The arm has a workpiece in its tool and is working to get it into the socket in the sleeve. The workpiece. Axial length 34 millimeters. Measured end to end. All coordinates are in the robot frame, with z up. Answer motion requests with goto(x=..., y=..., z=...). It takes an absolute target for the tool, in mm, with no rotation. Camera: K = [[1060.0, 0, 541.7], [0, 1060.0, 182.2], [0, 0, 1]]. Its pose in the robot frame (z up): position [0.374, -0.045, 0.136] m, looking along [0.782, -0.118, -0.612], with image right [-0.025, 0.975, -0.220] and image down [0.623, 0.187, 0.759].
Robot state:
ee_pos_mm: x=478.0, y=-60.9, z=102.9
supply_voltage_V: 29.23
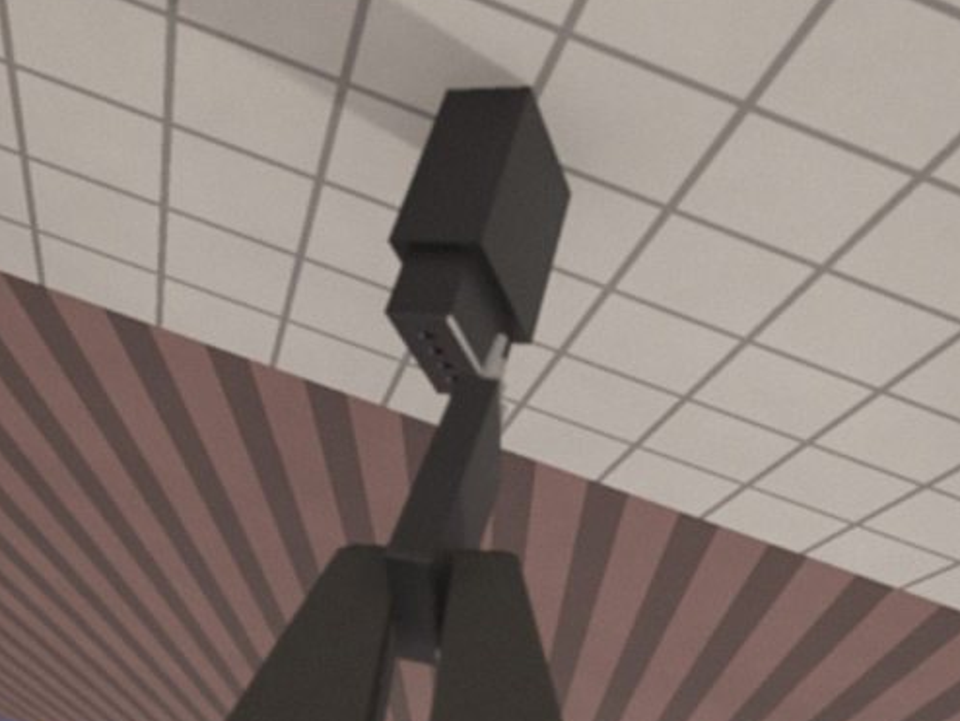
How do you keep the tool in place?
goto(x=478.0, y=-60.9, z=102.9)
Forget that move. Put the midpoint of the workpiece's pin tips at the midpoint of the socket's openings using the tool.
goto(x=486.2, y=-70.0, z=98.4)
